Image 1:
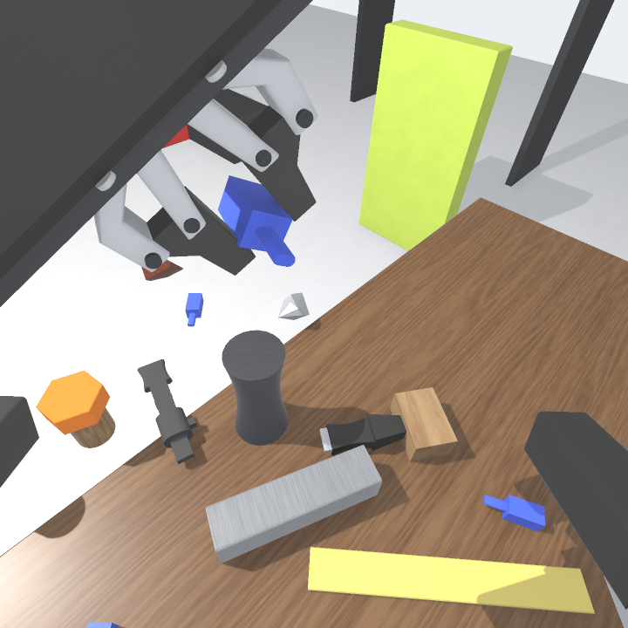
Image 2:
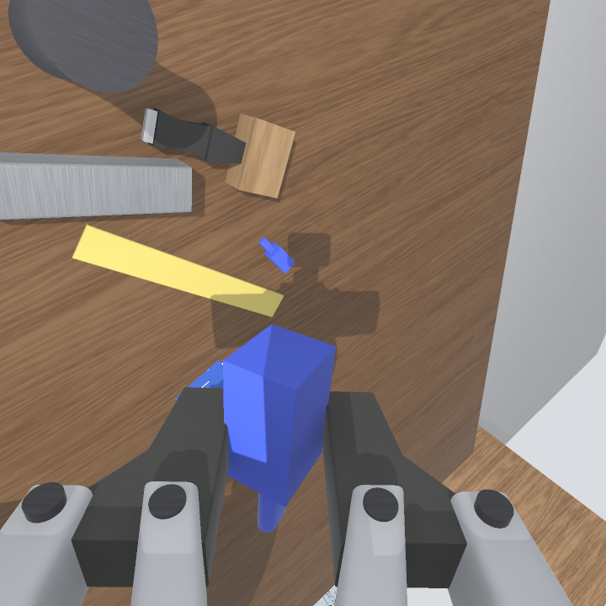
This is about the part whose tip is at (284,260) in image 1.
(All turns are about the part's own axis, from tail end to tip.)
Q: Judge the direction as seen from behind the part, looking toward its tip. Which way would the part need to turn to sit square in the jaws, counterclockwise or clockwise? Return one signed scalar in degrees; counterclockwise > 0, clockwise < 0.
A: 30

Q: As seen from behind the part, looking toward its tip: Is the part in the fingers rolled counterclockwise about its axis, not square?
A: No

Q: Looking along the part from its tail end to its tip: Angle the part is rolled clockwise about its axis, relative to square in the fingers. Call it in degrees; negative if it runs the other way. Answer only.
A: 30
